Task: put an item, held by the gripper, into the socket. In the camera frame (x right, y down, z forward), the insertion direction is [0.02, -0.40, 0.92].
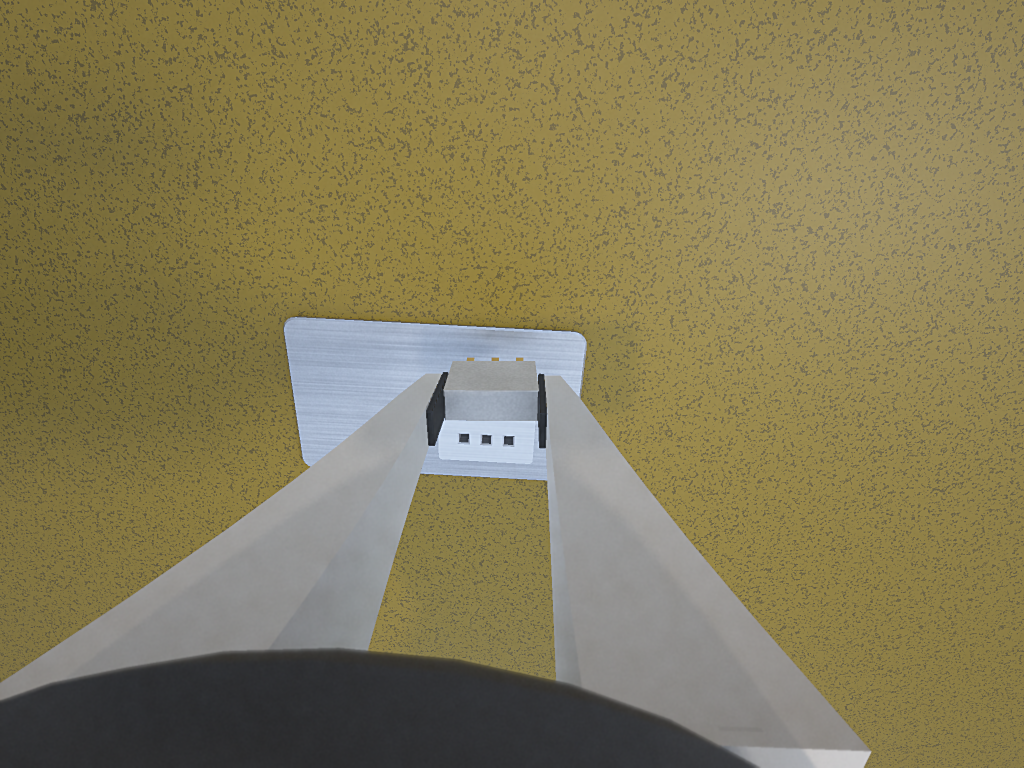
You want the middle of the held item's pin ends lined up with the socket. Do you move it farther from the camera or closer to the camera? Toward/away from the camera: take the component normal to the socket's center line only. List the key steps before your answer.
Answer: Leading end at (495, 360), socket at (486, 440)
Gap along the axis ≈ 0.4 mm
Pushed straight in, it lands at (495, 360)
Its miss has a component of 79.9 px closer to the camera
Scale that way ≈ 2.62 px/mm
Offset = 79.9 / 2.62 = 30.5 mm
=> Farther
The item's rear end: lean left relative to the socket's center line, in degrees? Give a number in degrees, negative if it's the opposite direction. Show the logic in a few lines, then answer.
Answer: Leading end at (495, 360)
30 mm back along its center line: (491, 399)
If it were straight, that would be at (489, 399)
The difference has a component of 2.7 px right
At about 3.68 px/mm, that's 2.7 / 3.68 = 0.7 mm
Its rear end leans asin(0.7 / 30) = 1° that way, so its leading end points left
=> -1
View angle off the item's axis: 21 deg
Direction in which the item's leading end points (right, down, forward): [0.00, -0.40, 0.92]
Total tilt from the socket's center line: 1 deg
